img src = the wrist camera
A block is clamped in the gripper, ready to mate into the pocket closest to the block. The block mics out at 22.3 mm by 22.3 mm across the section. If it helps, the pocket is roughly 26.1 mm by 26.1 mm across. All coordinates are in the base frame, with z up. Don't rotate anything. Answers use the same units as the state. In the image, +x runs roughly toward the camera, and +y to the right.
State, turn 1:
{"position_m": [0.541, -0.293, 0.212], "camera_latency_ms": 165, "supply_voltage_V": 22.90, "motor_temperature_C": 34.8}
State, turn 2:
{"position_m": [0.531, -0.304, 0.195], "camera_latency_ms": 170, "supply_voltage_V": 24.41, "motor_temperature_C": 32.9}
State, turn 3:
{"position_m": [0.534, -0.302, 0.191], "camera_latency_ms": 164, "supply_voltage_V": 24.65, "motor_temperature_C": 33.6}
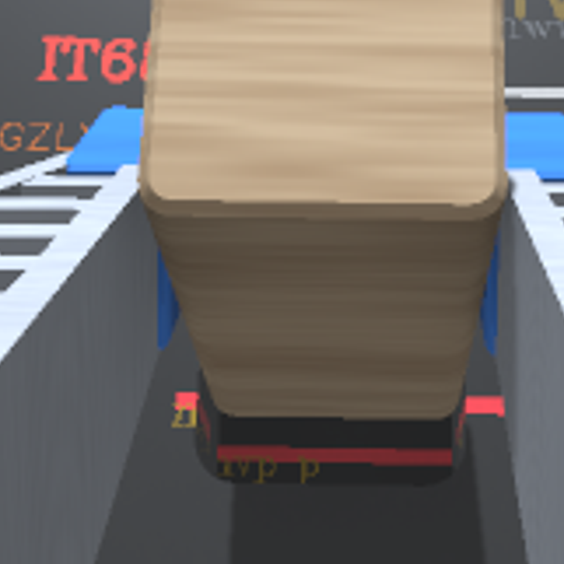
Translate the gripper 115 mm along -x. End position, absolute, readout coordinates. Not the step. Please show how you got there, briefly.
Now at [0.534, -0.302, 0.191]
Move by [-0.115, 0.000, 0.000]
x: 0.534 - 0.115 = 0.419
y: -0.302 + 0.000 = -0.302
z: 0.191 + 0.000 = 0.191
Final answer: [0.419, -0.302, 0.191]

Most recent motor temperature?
33.6 C
